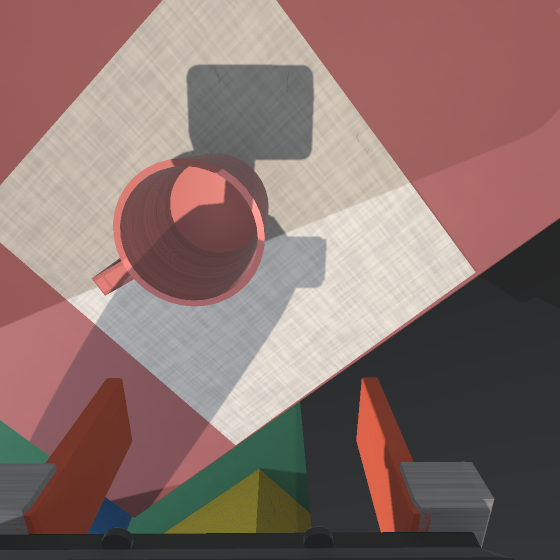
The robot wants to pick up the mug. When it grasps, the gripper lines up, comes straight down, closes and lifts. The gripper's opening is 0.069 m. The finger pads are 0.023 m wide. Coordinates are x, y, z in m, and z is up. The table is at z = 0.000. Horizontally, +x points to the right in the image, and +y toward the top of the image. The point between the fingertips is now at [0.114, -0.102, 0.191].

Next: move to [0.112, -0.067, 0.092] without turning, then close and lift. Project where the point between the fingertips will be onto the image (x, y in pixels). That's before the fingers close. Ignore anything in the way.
[254, 226]

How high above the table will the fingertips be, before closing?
0.092 m

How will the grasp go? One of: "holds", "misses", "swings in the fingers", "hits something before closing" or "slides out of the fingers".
holds

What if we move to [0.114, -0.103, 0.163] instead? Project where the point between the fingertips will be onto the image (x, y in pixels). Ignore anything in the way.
[249, 363]

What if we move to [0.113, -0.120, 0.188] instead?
[245, 450]

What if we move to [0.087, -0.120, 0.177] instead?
[174, 425]

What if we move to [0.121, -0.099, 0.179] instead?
[268, 377]

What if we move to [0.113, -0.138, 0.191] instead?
[244, 498]

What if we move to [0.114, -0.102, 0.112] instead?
[256, 304]

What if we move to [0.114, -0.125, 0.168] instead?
[251, 419]

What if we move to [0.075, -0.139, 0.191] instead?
[132, 501]
